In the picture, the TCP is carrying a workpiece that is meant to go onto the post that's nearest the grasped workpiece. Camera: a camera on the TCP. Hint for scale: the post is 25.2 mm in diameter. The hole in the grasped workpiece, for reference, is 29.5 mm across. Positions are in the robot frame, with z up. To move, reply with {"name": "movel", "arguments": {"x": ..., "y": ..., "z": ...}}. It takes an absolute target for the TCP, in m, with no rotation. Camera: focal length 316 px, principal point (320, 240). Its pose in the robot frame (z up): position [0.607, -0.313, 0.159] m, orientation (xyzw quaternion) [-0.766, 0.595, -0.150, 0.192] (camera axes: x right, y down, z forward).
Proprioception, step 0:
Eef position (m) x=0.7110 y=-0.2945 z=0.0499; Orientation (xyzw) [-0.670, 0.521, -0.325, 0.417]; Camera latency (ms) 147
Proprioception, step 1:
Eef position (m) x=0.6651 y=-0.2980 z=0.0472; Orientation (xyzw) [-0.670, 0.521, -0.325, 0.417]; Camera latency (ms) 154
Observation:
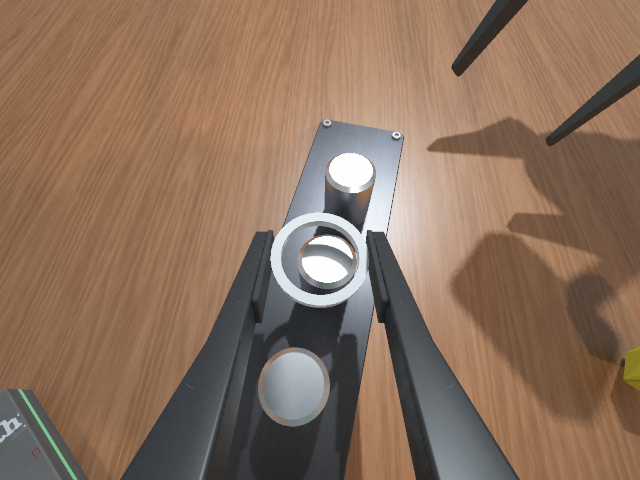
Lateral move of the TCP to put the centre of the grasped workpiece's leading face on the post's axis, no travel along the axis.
{"name": "movel", "arguments": {"x": 0.6703, "y": -0.2999, "z": 0.0472}}
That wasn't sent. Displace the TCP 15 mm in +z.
{"name": "movel", "arguments": {"x": 0.6651, "y": -0.2980, "z": 0.0622}}
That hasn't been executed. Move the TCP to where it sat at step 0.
{"name": "movel", "arguments": {"x": 0.7110, "y": -0.2945, "z": 0.0499}}
